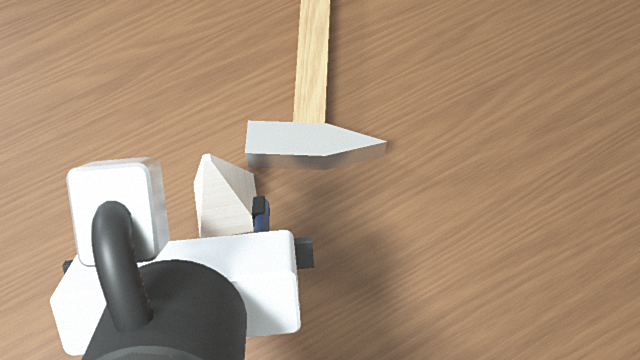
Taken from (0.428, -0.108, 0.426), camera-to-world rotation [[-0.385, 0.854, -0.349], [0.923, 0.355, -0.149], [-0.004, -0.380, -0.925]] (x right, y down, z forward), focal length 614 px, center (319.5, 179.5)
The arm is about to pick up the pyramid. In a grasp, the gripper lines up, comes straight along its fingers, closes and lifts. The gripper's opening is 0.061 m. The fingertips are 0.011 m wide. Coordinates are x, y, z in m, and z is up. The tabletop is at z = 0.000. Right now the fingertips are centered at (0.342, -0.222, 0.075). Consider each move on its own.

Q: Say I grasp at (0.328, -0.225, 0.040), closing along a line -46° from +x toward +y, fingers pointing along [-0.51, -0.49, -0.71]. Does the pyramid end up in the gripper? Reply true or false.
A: false

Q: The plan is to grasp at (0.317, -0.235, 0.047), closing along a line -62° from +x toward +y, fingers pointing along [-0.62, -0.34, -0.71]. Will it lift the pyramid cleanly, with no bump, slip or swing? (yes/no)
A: yes

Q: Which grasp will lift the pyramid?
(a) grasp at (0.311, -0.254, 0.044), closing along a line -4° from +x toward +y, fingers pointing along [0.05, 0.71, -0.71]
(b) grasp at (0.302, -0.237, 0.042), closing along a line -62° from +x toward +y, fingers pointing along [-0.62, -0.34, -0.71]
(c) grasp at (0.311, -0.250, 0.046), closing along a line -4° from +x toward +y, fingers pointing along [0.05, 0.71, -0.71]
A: (b)

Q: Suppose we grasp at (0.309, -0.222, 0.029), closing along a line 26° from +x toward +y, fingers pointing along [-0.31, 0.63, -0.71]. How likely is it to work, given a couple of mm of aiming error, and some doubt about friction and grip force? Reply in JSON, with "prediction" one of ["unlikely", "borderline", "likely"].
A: {"prediction": "likely"}

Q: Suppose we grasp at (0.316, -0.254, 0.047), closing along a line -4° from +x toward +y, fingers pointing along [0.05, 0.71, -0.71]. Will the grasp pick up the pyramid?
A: No.
